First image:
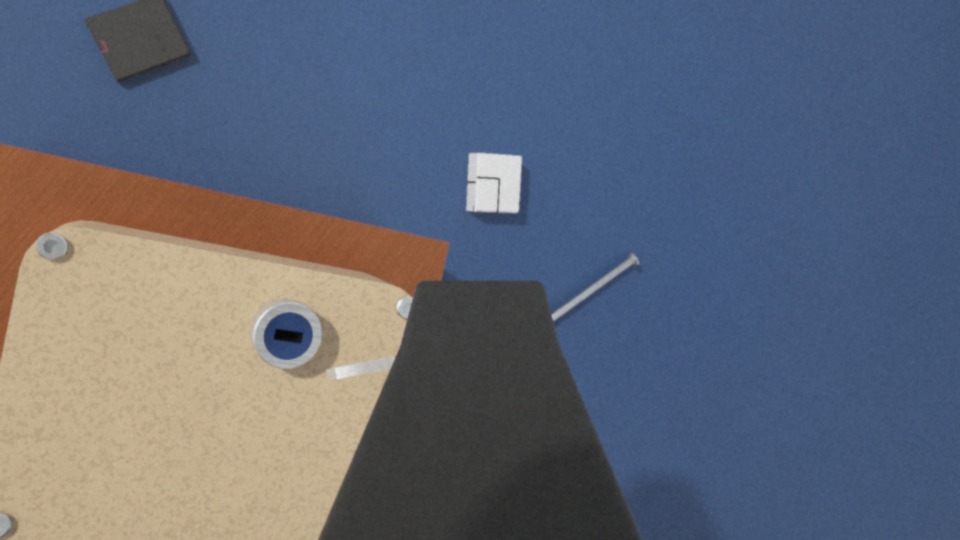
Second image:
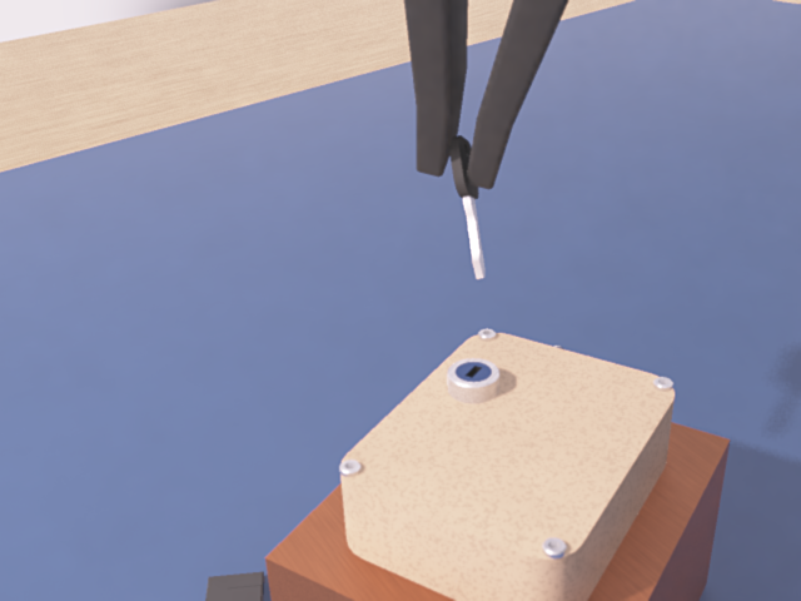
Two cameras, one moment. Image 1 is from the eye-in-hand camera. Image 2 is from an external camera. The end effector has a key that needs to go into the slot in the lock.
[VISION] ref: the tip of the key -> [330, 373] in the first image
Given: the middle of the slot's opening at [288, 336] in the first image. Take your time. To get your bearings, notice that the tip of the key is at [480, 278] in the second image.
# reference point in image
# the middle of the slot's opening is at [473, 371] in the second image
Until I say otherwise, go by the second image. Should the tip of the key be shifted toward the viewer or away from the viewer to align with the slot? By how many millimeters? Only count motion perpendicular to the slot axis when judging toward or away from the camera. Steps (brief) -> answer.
The second image: tip at [480, 278], slot at [473, 371]
The first image: tip at [330, 373], slot at [288, 336]
Let g be the gap along the axis, d the offset away from the second image's camera, and s the offset to the right in the second image
s ≈ 2.3 mm
In the second image it looks 29.9 mm out along the axis: 0.83 g + 0.55 d = 29.9
In the first image it looks 1.4 mm across the axis (right is positive): 0.93 d - 0.37 s = 1.4
Solving: g = 34.4 mm, d = 2.4 mm
So: Toward, 2.4 mm
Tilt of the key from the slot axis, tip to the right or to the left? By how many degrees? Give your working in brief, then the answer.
Tip at [480, 278]
30 mm back along its center line: [467, 186]
If it were straight, that would be at [480, 191]
The difference has a component of 13.8 px to the left
At about 3.19 px/mm, that's 13.8 / 3.19 = 4.3 mm
Its back end leans asin(4.3 / 30) = 8° that way, so its tip points to the right
So: Right, 8°
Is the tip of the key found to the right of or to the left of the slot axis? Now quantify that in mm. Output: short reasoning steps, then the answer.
Tip at [480, 278], slot at [473, 371]
Gap along the axis ≈ 34.2 mm
Pushed straight in, it lands at [480, 367]
Its miss has a component of 7.0 px to the right
Scale that way ≈ 2.97 px/mm
Offset = 7.0 / 2.97 = 2.4 mm
So: Right, 2.4 mm
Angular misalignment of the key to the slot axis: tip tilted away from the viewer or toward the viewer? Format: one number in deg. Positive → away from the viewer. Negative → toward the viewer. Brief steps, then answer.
If it were straight, the key would be seen about 62° from end-on
It's seen about 95° from end-on
Its back end leans 95 - 62 = 33° away from the viewer, so its tip points toward the viewer
So: -33
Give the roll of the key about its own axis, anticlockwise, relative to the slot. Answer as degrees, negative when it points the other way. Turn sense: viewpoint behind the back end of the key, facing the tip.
16
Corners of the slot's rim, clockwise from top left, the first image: [275, 328], [303, 332], [301, 343], [273, 339]
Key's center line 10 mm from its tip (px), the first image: [361, 368]
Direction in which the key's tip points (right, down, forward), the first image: [-0.78, 0.20, 0.59]
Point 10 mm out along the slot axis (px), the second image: [473, 346]
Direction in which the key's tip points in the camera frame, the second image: [0.14, 0.99, -0.08]
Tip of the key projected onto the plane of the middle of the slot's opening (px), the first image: [300, 341]
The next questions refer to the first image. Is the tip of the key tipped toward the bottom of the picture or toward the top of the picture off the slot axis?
Down
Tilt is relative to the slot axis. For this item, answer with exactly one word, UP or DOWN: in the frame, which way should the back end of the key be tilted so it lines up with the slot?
DOWN
